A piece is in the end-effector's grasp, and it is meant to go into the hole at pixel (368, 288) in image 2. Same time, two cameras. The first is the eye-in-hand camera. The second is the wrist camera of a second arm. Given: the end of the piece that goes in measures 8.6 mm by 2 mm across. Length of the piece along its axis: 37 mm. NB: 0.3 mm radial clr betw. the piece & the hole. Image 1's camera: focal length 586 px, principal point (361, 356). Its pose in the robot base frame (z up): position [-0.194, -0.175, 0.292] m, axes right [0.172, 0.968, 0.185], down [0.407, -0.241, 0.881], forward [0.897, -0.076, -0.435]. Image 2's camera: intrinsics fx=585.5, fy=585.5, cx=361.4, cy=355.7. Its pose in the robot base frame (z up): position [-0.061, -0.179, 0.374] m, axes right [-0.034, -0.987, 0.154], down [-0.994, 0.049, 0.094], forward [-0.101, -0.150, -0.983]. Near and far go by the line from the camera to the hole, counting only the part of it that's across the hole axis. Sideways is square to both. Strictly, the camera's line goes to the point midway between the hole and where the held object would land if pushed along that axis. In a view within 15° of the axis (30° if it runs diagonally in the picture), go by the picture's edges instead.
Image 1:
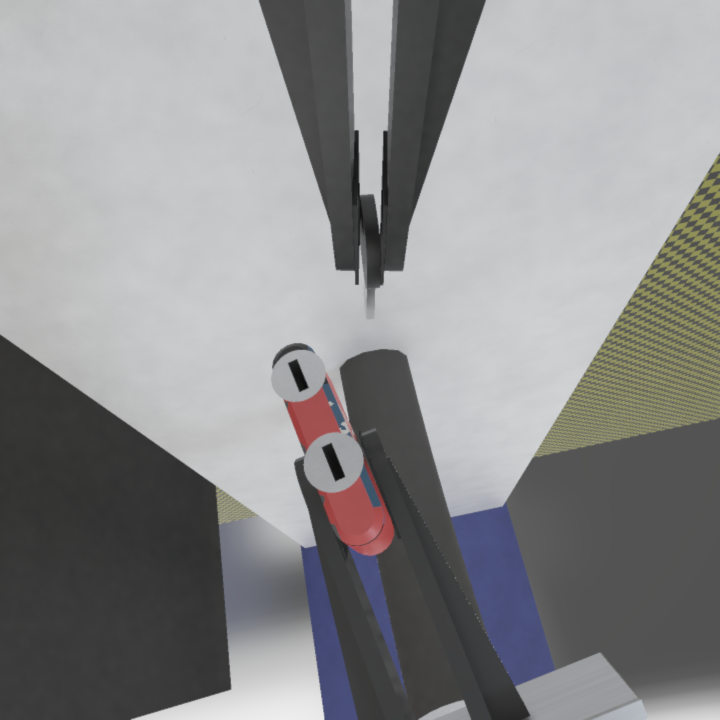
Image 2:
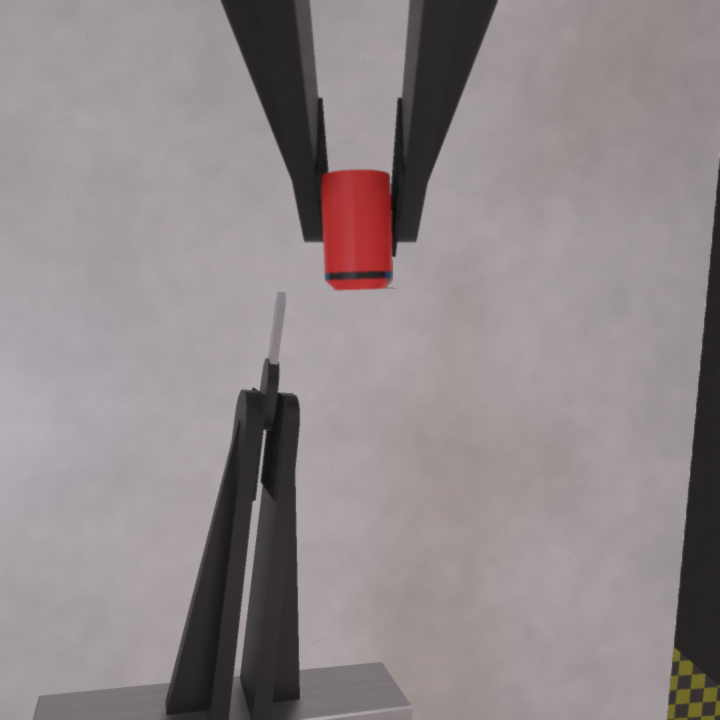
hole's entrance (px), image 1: (298, 375)
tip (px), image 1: (368, 311)
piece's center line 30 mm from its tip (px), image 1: (369, 236)
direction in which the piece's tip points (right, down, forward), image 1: [0.00, 0.49, 0.87]
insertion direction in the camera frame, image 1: [0.18, 0.42, 0.89]
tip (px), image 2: (281, 292)
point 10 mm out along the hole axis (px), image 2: (369, 327)
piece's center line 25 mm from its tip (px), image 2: (269, 383)
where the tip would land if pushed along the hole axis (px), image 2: (281, 290)
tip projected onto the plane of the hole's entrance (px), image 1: (369, 312)

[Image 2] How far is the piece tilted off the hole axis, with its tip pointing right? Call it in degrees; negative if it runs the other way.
11

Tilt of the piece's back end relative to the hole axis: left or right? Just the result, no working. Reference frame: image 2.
left

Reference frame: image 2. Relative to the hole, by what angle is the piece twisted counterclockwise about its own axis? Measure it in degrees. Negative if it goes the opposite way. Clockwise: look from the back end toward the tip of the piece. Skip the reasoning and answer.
-17

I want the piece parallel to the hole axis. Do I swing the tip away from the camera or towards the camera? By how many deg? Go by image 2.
away, 1°

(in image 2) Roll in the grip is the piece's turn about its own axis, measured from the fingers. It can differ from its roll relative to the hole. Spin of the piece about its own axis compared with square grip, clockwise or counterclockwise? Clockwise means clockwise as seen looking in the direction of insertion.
counterclockwise

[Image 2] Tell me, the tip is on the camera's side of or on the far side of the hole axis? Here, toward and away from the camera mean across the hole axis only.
far side

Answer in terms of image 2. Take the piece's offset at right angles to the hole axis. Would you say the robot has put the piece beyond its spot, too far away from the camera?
Yes

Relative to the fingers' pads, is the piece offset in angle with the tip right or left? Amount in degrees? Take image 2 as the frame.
0°

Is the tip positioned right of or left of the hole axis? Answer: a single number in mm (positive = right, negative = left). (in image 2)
-22.5

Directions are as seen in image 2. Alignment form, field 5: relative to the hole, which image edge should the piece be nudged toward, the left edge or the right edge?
Right edge
